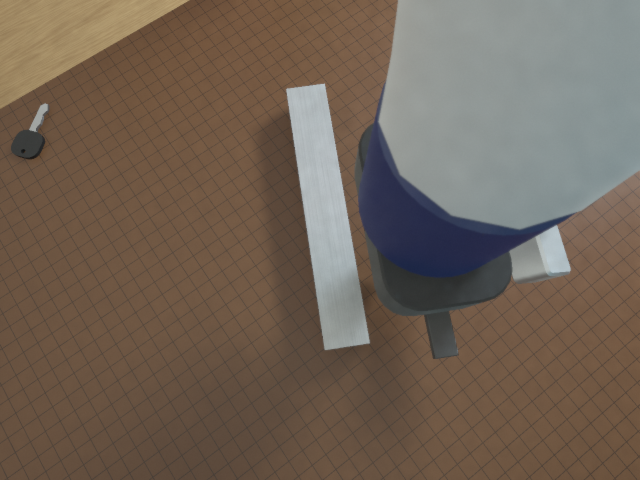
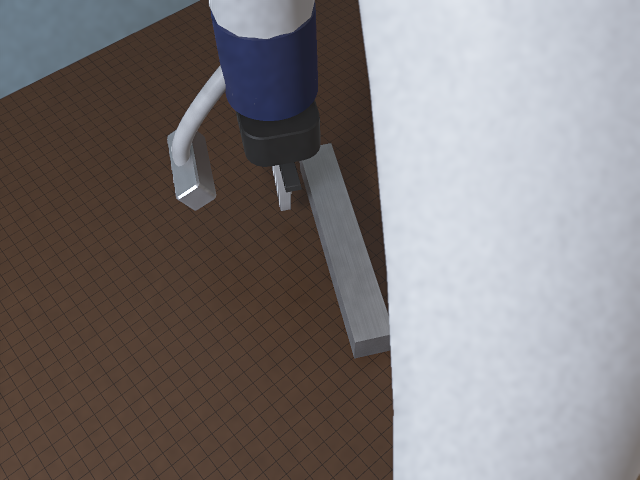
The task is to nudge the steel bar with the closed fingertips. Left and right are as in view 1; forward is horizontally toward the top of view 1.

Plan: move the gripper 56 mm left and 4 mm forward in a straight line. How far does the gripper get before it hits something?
About 22 mm
